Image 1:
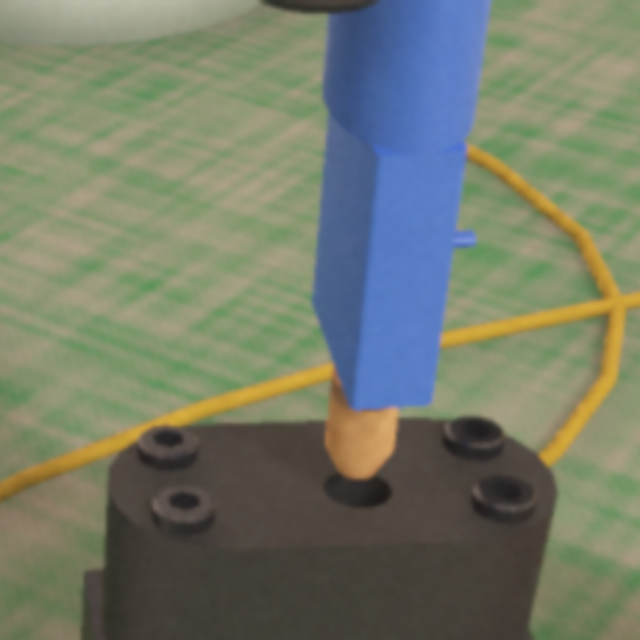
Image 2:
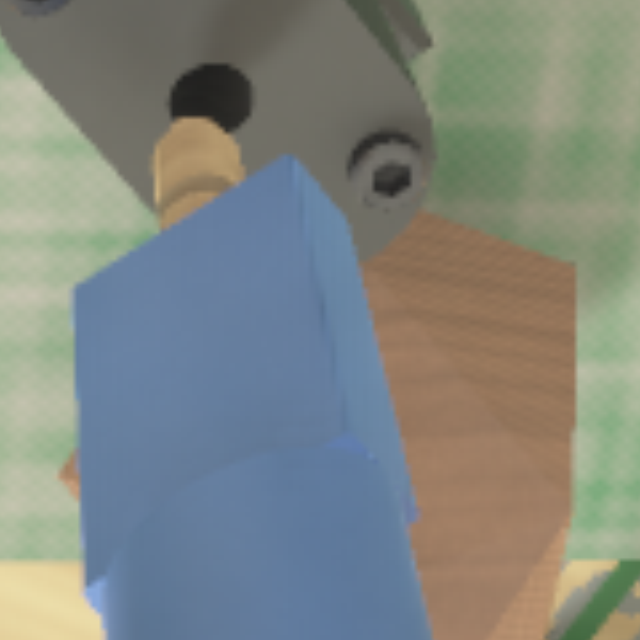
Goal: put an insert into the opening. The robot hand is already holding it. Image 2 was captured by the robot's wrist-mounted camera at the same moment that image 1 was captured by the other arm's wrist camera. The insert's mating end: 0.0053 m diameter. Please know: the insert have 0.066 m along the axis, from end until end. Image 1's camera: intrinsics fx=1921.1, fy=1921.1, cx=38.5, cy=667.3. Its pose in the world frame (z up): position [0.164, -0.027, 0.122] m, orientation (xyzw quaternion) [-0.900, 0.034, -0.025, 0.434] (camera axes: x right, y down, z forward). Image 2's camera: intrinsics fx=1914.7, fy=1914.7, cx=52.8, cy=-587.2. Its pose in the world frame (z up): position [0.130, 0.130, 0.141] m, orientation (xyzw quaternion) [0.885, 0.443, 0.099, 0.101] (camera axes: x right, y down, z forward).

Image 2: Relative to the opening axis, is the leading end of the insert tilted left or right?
Right
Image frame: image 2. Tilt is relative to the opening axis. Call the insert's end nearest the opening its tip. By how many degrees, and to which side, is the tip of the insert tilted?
4° to the right
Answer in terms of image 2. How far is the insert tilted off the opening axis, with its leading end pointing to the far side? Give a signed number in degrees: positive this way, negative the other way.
1
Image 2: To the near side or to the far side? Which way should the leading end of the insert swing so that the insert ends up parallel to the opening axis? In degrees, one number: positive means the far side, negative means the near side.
-1
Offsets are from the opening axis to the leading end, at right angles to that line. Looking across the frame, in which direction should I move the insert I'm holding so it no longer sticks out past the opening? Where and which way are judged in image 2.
To the right.
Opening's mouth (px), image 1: (357, 489)
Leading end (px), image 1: (356, 467)
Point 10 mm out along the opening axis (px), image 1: (372, 381)
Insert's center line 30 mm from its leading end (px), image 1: (395, 112)
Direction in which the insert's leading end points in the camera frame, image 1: [0.02, 0.74, 0.67]
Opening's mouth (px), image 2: (211, 101)
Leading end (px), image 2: (192, 137)
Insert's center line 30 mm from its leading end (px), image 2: (248, 539)
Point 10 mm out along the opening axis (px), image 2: (239, 205)
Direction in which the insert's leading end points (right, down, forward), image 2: [-0.02, -0.27, 0.96]
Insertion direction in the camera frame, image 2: [-0.09, -0.27, 0.96]
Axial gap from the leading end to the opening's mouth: 3 mm
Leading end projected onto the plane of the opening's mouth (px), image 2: (185, 106)
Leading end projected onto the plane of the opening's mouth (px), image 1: (352, 500)
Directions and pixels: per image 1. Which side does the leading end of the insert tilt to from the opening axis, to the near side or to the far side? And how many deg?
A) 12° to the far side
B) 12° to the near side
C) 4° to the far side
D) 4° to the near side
C
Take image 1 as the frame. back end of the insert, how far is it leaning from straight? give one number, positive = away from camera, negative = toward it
-4°
